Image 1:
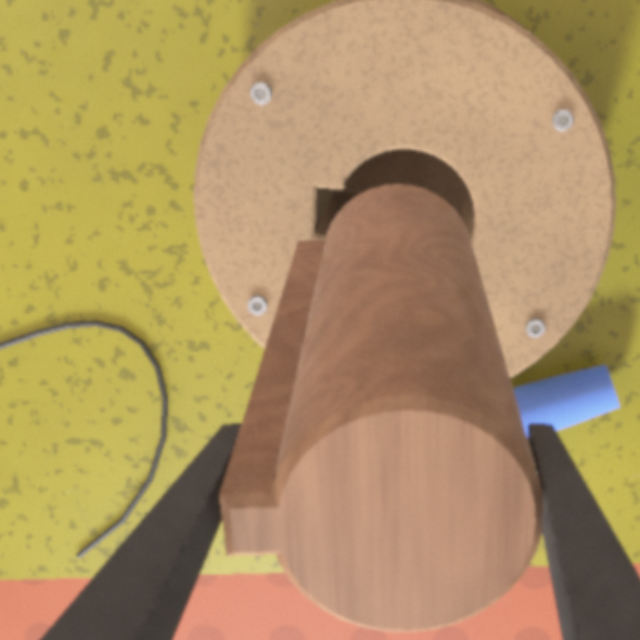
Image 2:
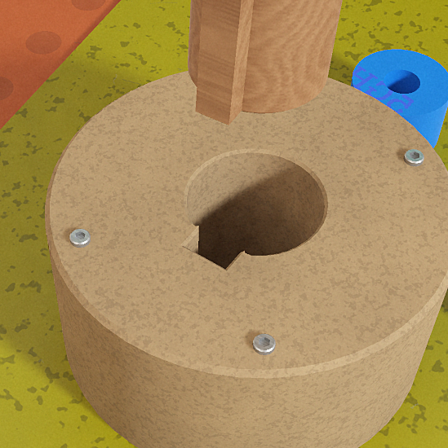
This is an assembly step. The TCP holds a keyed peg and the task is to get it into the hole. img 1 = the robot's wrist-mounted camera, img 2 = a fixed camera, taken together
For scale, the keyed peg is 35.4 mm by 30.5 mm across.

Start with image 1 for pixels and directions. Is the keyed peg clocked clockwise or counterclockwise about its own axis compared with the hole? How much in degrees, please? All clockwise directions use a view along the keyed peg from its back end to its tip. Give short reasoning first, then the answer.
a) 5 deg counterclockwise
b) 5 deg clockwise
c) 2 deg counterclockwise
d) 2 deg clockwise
Across its tip, its midline runs from (317, 257) to (478, 254)
Matched to the hole, that would run from (317, 250) to (477, 261)
So it's rolled about 5° counterclockwise
Final answer: a
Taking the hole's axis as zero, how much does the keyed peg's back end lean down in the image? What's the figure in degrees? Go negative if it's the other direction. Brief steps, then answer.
Tip at (398, 255)
50 mm back along its center line: (401, 348)
If it were straight, that would be at (383, 346)
The difference has a component of 2.3 px down in the image
At about 5.85 px/mm, that's 2.3 / 5.85 = 0.4 mm
Its back end leans asin(0.4 / 50) = 0° that way
Final answer: 0
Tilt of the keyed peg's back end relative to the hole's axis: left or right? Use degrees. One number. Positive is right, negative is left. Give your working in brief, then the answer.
Tip at (398, 255)
50 mm back along its center line: (401, 348)
If it were straight, that would be at (383, 346)
The difference has a component of 17.5 px right
At about 6.33 px/mm, that's 17.5 / 6.33 = 2.8 mm
Its back end leans asin(2.8 / 50) = 3° that way, so its tip points left
Final answer: 3
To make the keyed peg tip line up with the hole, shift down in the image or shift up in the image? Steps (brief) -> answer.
Tip at (398, 255), hole at (405, 219)
Gap along the axis ≈ 40.3 mm
Pushed straight in, it lands at (405, 209)
Its miss has a component of 10.3 px up in the image
Scale that way ≈ 3.98 px/mm
Offset = 10.3 / 3.98 = 2.6 mm
Final answer: Down
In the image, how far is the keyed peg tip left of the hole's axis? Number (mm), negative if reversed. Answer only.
-0.2
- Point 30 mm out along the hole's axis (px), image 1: (399, 253)
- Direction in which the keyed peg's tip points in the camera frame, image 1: [-0.05, -0.38, 0.93]
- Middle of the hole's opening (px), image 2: (255, 199)
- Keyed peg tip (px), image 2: (257, 70)
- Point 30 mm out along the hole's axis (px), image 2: (263, 110)
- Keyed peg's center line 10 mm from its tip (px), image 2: (261, 32)
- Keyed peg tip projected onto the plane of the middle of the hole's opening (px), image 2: (246, 195)
